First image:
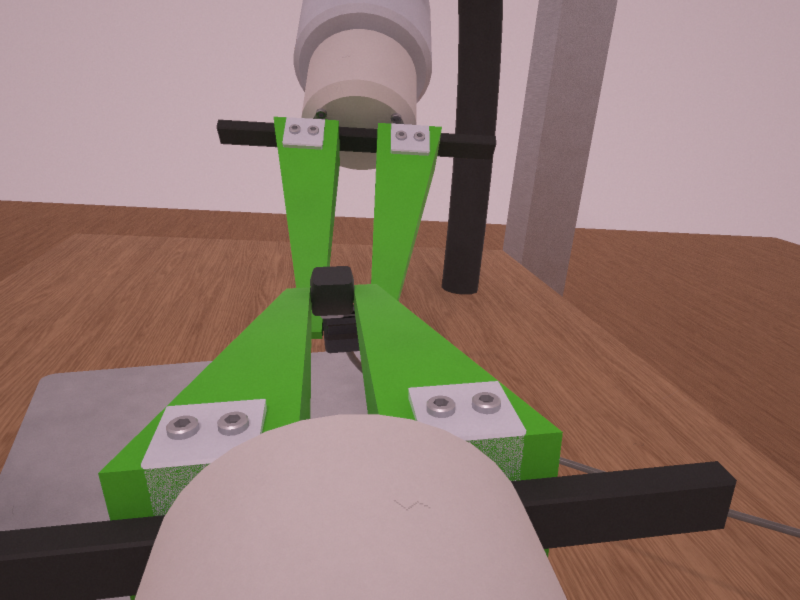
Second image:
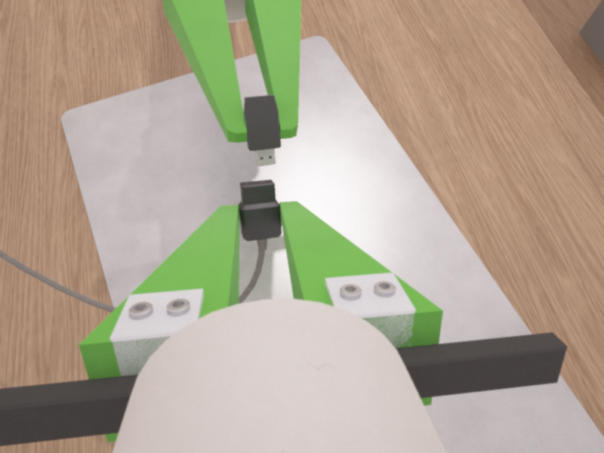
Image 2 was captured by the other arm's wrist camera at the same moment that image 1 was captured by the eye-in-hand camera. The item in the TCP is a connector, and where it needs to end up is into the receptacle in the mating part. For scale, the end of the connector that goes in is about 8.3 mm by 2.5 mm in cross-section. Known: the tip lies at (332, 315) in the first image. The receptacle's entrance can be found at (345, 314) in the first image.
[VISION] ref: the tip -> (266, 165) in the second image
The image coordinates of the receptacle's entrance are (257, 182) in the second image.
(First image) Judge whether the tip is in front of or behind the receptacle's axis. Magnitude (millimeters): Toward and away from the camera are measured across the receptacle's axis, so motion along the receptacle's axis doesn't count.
in front, 3 mm
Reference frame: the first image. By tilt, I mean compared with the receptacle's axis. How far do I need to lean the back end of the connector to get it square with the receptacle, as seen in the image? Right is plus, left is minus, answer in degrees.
-1.6°
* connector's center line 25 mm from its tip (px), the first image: (332, 280)
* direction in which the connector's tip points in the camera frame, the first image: [-0.11, 0.45, 0.89]
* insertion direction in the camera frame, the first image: [-0.08, 0.45, 0.89]
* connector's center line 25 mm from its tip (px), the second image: (260, 103)
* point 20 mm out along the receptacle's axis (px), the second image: (253, 134)
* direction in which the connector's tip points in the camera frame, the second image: [0.07, 0.94, 0.34]
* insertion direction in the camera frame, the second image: [0.05, 0.94, 0.33]
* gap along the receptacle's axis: 6 mm
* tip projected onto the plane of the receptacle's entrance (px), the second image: (267, 180)
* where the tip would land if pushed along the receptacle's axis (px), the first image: (332, 322)
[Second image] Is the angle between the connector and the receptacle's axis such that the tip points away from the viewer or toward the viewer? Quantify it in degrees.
away, 0.3°
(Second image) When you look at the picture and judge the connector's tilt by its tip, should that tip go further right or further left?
The tip should go further left.
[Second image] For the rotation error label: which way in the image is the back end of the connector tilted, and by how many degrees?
Left, 1.5°
